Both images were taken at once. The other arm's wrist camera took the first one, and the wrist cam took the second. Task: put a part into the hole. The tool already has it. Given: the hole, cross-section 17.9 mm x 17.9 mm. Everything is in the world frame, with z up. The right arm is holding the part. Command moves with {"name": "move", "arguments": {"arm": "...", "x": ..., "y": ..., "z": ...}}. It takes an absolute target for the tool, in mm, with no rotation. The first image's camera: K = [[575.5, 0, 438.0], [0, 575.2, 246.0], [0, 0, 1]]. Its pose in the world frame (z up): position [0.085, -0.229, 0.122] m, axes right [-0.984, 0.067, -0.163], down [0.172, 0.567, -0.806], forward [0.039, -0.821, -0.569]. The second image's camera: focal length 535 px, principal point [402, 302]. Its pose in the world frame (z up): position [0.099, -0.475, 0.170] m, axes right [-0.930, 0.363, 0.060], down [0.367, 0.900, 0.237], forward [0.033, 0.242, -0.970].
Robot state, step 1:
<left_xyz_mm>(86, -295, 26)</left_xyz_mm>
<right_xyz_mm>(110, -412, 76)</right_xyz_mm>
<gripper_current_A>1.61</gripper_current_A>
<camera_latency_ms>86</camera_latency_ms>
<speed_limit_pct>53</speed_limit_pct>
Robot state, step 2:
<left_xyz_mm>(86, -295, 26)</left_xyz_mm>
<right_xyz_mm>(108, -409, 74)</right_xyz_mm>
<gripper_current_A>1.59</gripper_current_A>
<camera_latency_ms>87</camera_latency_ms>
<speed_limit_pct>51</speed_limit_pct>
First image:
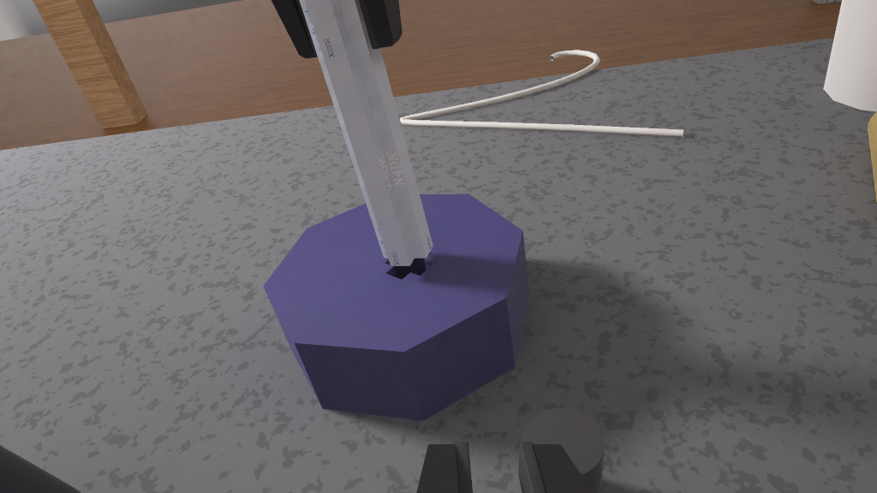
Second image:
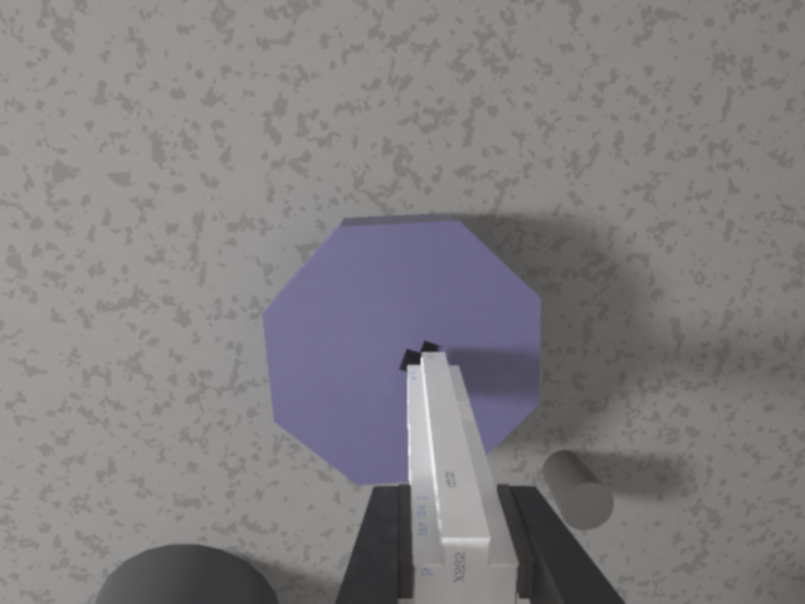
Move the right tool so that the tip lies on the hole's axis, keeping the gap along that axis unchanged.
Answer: {"name": "move", "arguments": {"arm": "right", "x": 109, "y": -411, "z": 74}}

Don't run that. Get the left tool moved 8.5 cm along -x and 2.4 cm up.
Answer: {"name": "move", "arguments": {"arm": "left", "x": 1, "y": -295, "z": 50}}
